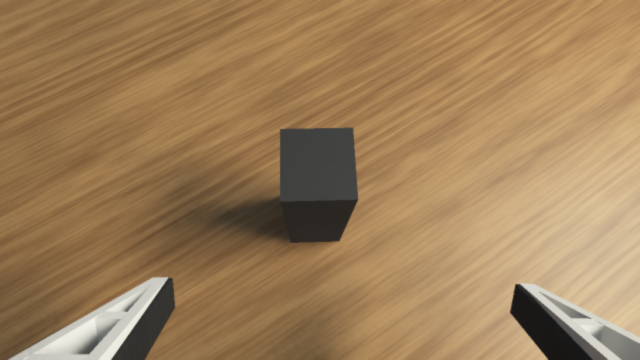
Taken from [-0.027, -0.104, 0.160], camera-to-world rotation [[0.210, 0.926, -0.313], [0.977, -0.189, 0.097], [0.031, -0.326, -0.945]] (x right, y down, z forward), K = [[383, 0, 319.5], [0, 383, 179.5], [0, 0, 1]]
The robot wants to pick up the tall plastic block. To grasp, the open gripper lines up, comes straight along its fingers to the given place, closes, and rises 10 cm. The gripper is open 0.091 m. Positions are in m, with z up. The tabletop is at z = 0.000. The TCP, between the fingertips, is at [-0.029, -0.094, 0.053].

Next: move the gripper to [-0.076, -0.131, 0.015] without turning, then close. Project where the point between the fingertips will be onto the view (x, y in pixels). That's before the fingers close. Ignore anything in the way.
[215, 197]

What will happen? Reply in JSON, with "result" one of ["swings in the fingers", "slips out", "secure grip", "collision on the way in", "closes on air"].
{"result": "collision on the way in"}

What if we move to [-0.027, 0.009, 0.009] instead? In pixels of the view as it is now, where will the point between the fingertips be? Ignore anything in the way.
[586, 250]

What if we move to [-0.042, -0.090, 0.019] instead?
[337, 261]

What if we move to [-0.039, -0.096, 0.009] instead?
[323, 274]

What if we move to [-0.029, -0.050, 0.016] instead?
[448, 274]
